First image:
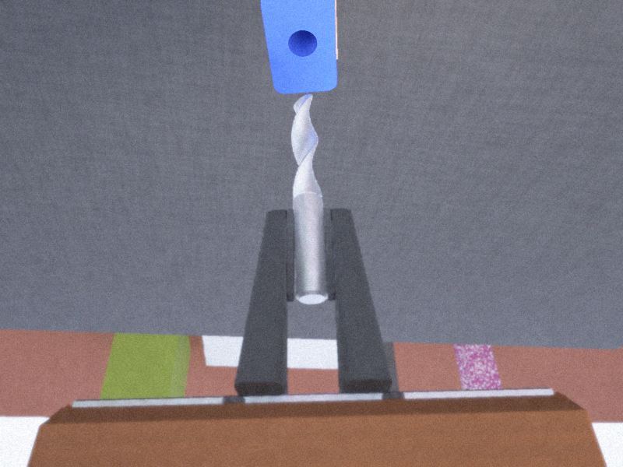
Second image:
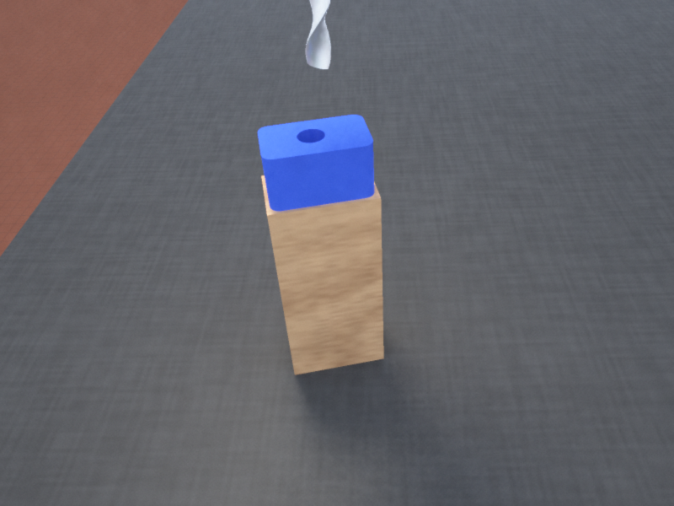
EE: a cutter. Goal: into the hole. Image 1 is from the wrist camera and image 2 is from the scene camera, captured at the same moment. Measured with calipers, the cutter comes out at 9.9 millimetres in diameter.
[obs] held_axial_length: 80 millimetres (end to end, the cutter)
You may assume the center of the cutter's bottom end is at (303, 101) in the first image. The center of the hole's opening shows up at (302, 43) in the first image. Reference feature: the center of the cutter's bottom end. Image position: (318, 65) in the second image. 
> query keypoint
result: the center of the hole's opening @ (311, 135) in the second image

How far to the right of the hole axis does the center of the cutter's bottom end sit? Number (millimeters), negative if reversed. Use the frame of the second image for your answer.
5.4

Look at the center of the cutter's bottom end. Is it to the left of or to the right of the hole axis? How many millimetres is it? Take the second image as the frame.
Right, 5.4 mm

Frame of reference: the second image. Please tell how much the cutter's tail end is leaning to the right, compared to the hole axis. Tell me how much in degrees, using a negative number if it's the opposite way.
6

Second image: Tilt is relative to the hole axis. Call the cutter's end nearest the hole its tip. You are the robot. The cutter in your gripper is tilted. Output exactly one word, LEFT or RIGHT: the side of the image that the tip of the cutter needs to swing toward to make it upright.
RIGHT
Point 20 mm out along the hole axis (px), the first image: (303, 74)
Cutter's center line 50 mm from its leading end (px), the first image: (308, 213)
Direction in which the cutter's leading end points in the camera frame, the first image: [-0.04, -0.88, 0.48]
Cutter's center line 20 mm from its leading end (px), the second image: (319, 11)
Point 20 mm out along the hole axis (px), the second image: (306, 90)
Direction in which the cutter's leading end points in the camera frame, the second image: [-0.05, 0.79, 0.62]
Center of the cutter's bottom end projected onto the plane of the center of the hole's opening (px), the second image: (323, 134)
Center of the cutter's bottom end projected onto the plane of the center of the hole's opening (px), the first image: (302, 55)

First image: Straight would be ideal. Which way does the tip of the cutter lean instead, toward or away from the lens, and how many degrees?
Toward the lens, 6°

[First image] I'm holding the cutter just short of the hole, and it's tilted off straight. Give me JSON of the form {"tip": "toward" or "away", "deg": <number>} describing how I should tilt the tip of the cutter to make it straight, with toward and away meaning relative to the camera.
{"tip": "away", "deg": 6}
